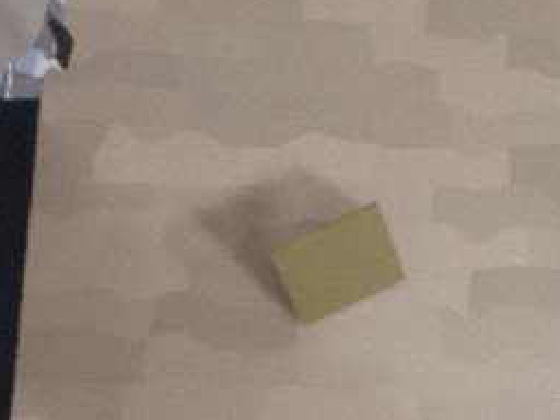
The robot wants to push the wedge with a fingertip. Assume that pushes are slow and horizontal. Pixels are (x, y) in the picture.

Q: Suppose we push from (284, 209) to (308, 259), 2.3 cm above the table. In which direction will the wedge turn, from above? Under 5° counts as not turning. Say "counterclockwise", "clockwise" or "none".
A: counterclockwise

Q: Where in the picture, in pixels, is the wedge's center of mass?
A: (335, 257)
